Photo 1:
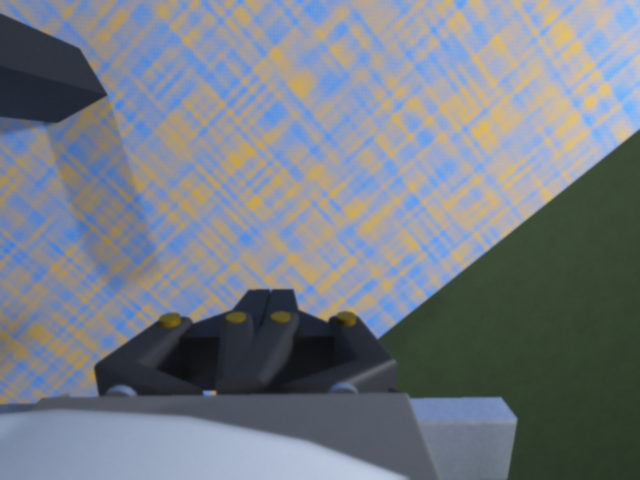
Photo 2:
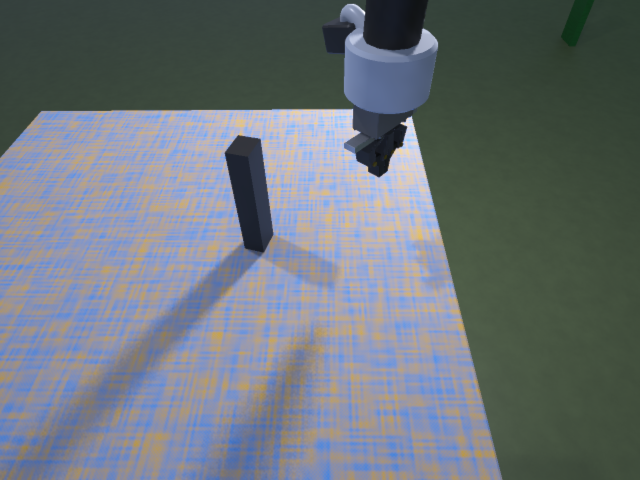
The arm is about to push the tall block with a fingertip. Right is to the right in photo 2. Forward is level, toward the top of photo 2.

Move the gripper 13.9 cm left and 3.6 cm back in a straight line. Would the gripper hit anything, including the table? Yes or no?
Yes
